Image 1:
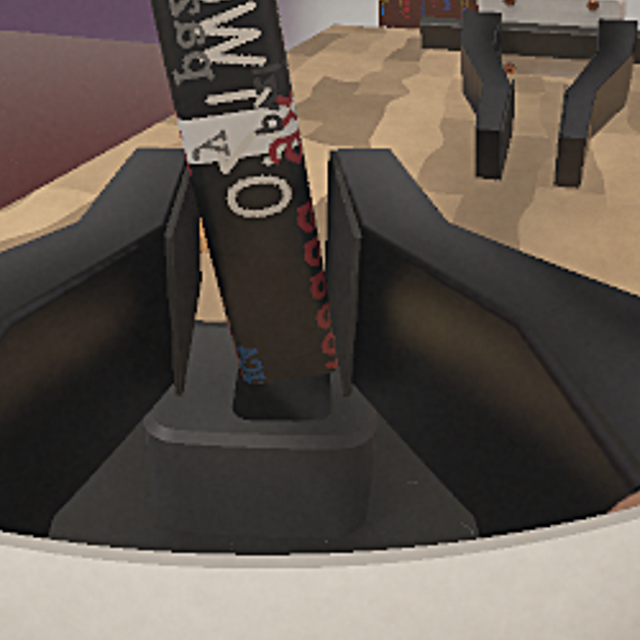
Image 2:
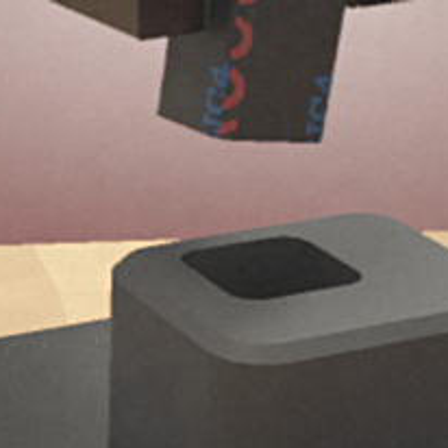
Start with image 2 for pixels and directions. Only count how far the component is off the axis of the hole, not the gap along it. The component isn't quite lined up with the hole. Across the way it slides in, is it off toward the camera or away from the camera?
away
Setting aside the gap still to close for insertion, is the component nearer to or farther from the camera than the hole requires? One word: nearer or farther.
farther
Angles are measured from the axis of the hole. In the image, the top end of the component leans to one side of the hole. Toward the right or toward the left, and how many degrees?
Toward the right, 6°
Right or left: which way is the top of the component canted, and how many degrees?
Right, 6 degrees
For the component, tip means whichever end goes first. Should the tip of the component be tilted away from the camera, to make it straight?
Yes
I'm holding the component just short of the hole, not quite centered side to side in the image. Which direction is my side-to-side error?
Leftward.
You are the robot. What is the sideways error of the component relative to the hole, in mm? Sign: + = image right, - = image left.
-4.5 mm
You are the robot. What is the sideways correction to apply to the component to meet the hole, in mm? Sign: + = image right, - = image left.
+4.5 mm
